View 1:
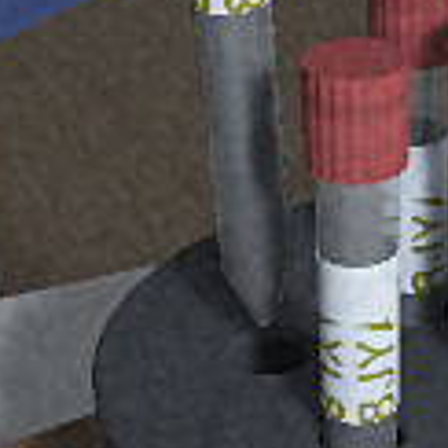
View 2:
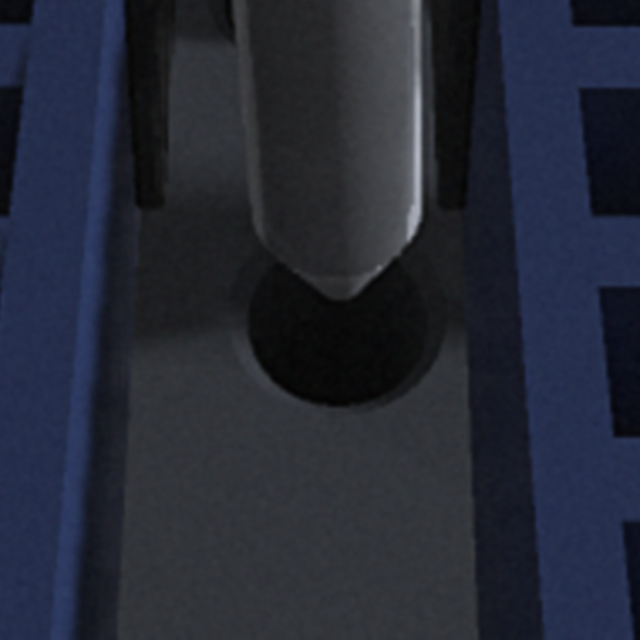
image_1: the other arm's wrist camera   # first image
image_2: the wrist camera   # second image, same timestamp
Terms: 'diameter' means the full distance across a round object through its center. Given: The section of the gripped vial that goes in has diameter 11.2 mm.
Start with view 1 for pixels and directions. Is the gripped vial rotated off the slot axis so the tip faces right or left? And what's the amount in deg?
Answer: 2° right
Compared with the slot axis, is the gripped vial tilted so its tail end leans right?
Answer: no
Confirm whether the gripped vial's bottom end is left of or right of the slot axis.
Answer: left
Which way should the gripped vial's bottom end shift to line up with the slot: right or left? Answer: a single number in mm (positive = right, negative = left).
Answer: 0.9
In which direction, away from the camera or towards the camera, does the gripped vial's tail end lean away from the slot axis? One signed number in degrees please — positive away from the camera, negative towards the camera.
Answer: 1
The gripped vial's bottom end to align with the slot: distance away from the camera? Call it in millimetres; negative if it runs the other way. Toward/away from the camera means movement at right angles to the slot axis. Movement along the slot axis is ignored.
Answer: 0.4
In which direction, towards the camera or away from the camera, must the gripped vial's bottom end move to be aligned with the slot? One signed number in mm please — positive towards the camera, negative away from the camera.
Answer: -0.4
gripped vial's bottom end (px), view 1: (264, 322)
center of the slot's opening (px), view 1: (271, 349)
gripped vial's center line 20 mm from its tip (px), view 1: (252, 206)
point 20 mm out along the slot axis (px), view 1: (265, 238)
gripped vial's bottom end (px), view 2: (339, 280)
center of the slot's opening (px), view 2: (337, 311)
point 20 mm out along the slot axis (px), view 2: (341, 142)
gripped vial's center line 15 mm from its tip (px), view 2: (334, 157)
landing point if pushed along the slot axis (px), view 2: (338, 324)
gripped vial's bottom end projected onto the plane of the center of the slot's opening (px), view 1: (266, 351)
